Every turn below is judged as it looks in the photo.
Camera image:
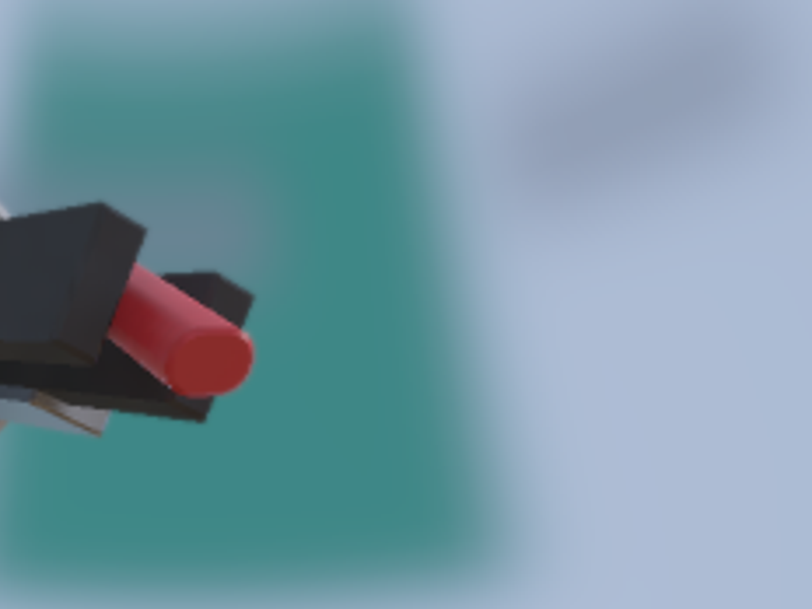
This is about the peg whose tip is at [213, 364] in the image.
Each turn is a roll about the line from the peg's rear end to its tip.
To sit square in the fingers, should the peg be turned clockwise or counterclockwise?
Clockwise
